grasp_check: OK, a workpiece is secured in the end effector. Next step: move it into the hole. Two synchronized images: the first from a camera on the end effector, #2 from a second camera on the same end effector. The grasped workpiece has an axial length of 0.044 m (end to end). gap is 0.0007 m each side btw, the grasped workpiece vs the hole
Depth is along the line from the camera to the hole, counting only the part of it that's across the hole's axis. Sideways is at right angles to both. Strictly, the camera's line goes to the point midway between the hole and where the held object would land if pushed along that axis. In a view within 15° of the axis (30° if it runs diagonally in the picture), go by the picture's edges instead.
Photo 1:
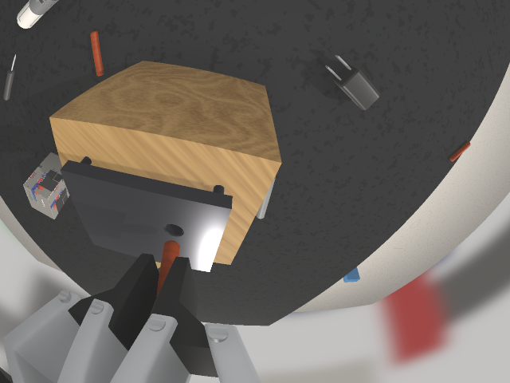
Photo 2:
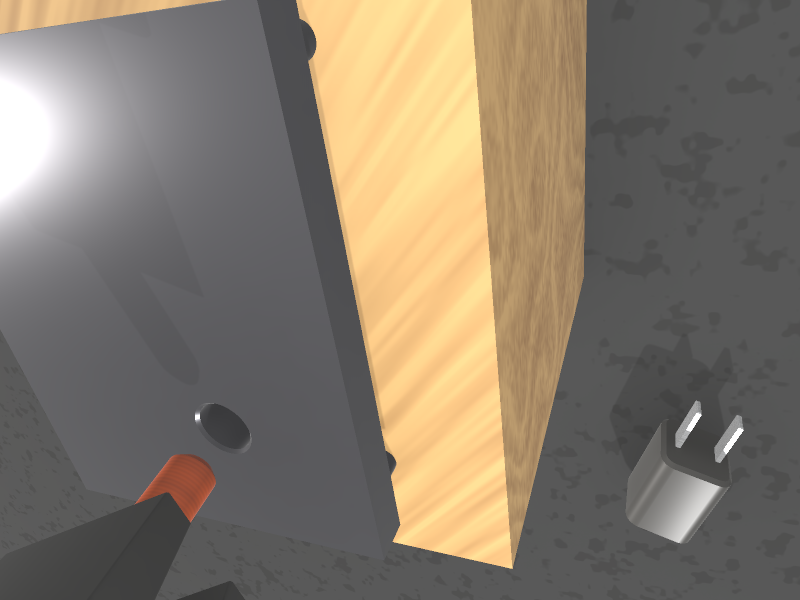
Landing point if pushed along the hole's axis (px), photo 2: (225, 433)
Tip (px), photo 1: (172, 243)
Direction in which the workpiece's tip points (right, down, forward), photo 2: [0.30, -0.57, 0.77]
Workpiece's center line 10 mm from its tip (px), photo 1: (169, 263)
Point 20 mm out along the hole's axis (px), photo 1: (164, 269)
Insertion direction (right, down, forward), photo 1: [-0.02, -0.70, 0.72]
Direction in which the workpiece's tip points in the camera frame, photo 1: [-0.11, -0.68, 0.72]
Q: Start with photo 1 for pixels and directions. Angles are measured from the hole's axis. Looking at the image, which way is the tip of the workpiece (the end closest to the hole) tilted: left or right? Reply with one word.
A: left
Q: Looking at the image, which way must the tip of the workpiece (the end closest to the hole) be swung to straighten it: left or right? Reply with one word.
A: right
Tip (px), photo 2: (196, 466)
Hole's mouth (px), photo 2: (222, 428)
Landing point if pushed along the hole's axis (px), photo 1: (175, 230)
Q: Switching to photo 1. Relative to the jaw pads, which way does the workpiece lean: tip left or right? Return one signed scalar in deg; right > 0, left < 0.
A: -7
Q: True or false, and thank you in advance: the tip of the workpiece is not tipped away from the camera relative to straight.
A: False
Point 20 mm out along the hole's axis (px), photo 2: (128, 535)
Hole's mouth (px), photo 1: (173, 230)
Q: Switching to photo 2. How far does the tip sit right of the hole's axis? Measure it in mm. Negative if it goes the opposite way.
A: 0.7
